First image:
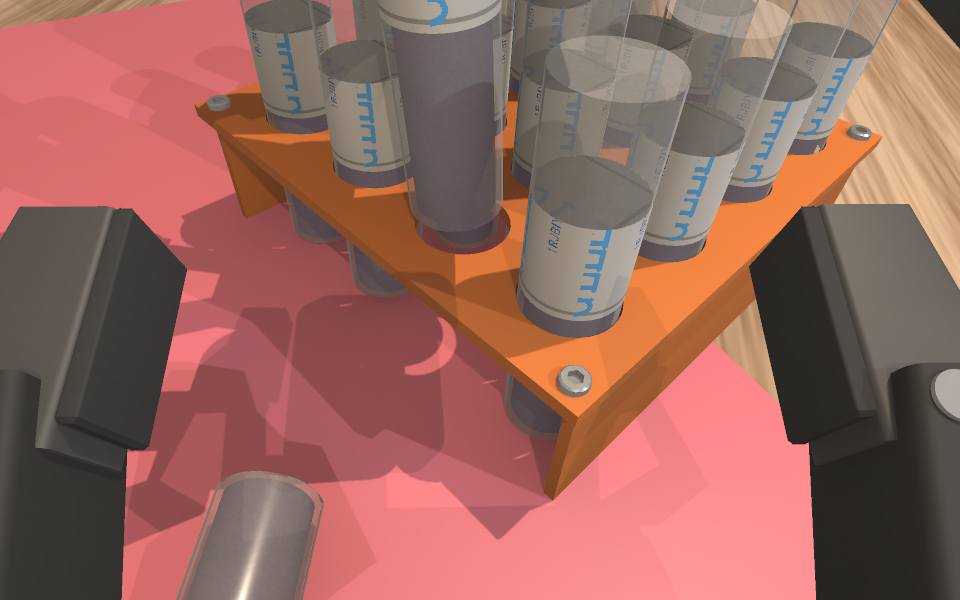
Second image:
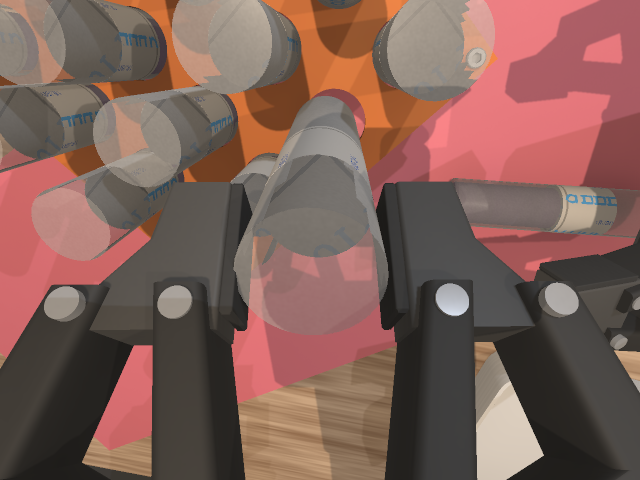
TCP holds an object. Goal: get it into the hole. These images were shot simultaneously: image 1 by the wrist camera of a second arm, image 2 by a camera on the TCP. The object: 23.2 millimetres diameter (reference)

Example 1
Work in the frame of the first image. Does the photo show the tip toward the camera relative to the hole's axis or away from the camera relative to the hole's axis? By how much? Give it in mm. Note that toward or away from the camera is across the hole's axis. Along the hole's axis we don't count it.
Away, 3 mm
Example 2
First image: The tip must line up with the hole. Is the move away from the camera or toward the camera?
Toward
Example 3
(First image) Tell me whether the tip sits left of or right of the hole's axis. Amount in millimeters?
Left, 2 mm
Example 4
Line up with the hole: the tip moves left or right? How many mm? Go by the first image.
Right, 2 mm
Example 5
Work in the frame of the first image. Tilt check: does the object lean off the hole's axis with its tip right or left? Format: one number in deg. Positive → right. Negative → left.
4
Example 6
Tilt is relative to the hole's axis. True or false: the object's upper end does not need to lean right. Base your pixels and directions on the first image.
false
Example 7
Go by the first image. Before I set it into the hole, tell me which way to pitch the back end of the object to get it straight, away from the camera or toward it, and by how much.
Away from the camera by 2°
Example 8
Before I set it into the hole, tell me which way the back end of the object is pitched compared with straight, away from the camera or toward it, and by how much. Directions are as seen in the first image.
Toward the camera by 2°
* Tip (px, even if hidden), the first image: (456,203)
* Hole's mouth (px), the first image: (462,222)
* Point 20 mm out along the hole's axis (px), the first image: (464,153)
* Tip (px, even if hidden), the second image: (325,128)
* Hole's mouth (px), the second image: (333,122)
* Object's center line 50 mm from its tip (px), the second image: (320,173)
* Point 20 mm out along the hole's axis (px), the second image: (331,131)
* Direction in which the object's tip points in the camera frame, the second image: [0.03, -0.49, 0.87]
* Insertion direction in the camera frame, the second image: [0.07, -0.43, 0.90]
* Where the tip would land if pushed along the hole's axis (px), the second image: (325,126)
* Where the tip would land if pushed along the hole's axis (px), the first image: (456,214)
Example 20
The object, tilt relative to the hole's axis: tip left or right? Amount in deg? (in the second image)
Left, 2°
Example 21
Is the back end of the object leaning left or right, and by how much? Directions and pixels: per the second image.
Right, 2°
